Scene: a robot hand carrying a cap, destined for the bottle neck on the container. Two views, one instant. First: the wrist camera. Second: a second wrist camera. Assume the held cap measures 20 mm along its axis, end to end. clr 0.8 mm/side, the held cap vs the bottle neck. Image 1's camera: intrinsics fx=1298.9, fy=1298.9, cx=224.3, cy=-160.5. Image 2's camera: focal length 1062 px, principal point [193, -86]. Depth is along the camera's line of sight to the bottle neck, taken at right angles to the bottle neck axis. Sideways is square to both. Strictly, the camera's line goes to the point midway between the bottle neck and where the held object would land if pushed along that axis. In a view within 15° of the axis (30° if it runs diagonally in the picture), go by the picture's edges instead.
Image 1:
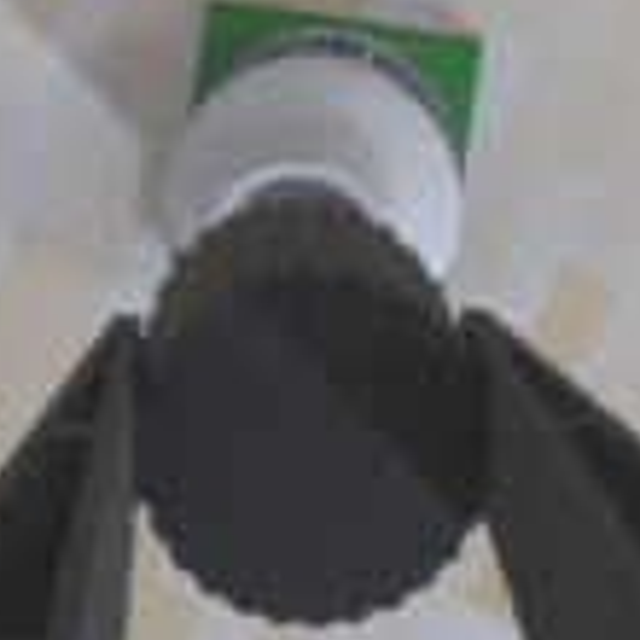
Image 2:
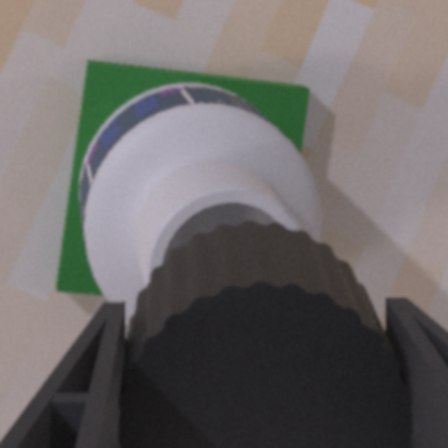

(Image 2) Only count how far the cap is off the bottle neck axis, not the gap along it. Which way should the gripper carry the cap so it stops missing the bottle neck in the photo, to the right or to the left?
It should carry it to the right.
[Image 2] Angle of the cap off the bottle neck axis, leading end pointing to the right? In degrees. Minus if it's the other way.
8
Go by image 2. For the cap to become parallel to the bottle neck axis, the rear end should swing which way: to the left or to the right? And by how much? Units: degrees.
8° right
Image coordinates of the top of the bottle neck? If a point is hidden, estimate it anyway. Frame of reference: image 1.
[300, 260]
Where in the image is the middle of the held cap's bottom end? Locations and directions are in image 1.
[298, 349]
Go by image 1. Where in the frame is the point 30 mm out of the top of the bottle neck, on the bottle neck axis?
[274, 372]
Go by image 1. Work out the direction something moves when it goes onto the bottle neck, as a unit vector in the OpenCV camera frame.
[0.14, -0.03, 0.99]
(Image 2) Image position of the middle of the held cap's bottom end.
[253, 345]
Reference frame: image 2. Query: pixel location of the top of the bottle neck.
[229, 271]
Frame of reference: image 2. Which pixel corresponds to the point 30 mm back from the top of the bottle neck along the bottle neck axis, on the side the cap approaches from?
[277, 360]
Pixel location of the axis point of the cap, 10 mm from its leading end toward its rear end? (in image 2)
[258, 384]
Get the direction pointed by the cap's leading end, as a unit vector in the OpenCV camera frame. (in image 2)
[-0.01, -0.02, 1.00]
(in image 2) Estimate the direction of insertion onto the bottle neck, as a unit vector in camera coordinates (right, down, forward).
[-0.15, -0.01, 0.99]
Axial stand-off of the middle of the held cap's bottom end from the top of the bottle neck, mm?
25.0 mm
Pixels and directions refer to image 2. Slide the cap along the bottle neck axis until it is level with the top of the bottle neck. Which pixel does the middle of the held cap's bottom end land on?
[216, 272]
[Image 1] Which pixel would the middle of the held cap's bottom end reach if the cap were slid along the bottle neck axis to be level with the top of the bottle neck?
[315, 259]
